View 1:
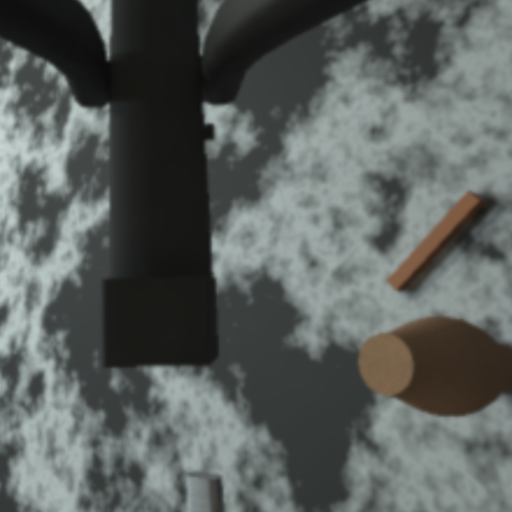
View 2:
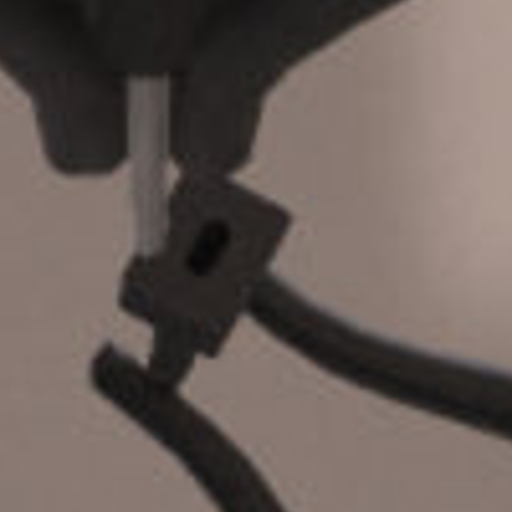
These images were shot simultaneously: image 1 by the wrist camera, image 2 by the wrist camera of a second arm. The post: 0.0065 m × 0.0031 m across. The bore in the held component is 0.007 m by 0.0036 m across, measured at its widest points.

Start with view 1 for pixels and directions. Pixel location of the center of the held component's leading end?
(162, 362)
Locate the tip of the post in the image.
(203, 475)
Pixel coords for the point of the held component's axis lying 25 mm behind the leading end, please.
(158, 207)
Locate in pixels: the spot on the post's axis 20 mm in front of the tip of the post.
(195, 347)
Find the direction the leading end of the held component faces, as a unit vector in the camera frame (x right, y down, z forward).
[0.03, 0.98, -0.19]
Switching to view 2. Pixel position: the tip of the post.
(149, 223)
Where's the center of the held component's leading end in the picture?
(207, 248)
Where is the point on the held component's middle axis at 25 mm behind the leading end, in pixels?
(193, 295)
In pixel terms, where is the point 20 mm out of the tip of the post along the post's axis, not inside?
(149, 266)
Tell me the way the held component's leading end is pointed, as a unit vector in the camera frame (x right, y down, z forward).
[0.04, -0.17, -0.98]
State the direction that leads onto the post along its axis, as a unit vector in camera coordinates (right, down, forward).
[0.00, -0.15, -0.99]
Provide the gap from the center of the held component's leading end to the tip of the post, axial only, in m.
0.018
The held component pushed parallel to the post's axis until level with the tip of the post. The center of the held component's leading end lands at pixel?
(214, 206)
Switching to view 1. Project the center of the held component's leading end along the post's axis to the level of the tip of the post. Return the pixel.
(170, 484)
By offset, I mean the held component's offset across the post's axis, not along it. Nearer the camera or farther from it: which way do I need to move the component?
Farther from it.
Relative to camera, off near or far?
Near
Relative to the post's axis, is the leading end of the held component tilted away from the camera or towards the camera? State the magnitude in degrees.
1 degree towards
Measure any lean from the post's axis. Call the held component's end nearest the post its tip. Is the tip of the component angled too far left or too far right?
Too far left
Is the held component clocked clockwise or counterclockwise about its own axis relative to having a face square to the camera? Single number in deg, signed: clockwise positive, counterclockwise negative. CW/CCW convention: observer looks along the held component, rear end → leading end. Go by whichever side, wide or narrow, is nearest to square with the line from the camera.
10
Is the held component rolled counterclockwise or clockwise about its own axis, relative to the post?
counterclockwise
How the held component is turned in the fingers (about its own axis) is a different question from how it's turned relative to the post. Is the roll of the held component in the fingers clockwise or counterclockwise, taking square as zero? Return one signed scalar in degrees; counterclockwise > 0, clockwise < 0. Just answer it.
-10
